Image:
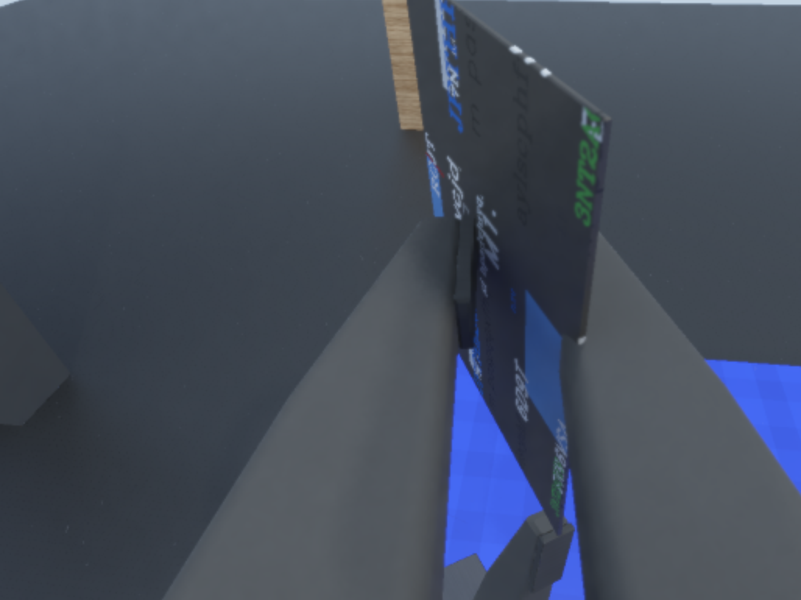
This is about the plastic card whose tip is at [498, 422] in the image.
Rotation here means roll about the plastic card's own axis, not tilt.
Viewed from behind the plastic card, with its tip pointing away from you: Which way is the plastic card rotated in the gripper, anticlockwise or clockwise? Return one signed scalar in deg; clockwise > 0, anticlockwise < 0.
-25

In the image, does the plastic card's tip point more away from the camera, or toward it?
Away

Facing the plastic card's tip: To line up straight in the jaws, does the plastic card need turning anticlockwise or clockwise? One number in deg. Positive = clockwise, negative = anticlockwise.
-25

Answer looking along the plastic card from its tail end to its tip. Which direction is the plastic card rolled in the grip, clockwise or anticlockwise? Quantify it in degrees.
Anticlockwise, 25°
